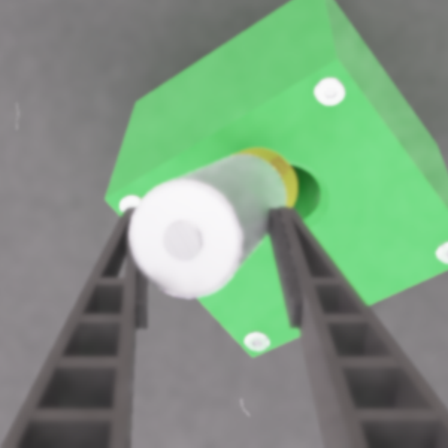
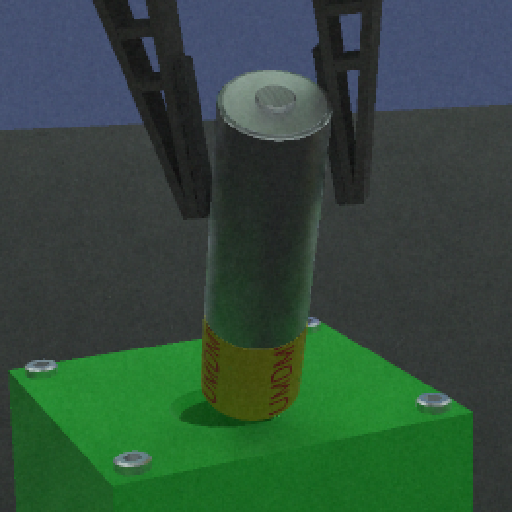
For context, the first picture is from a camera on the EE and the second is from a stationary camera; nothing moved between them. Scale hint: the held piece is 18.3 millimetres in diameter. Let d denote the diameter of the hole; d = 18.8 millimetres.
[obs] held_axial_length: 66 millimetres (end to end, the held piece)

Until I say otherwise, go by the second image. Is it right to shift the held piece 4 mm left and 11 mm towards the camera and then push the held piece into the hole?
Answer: No. That move goes the wrong way. Tilt the held piece's tail end 4.2° left and 28.5° away from the camera, pivoting on its tip. Shift the held piece 4 mm left and 11 mm away from the camera. Then push it straight in.
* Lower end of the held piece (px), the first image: (259,185)
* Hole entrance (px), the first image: (284,198)
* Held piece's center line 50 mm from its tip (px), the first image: (208,222)
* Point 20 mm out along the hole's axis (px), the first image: (286,250)
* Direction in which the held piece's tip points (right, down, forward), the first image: [0.30, 0.00, 0.95]
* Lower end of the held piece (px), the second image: (250,383)
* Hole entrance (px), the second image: (228,405)
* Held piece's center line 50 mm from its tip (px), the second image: (268,175)
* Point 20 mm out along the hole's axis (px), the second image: (225,304)
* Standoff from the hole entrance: 8 mm
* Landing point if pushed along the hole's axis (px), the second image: (251,425)
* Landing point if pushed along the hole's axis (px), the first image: (259,167)
